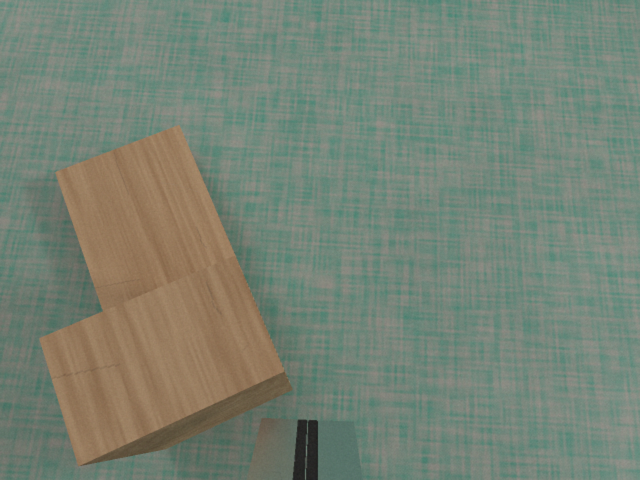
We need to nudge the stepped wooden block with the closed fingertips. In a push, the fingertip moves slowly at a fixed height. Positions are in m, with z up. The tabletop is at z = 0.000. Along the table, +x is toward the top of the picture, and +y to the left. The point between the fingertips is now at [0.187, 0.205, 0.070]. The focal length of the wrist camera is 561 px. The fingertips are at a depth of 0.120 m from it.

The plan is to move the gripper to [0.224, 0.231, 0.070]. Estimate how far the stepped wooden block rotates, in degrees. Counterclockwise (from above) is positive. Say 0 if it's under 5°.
13

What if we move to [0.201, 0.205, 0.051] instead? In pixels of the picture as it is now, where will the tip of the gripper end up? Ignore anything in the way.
[306, 399]
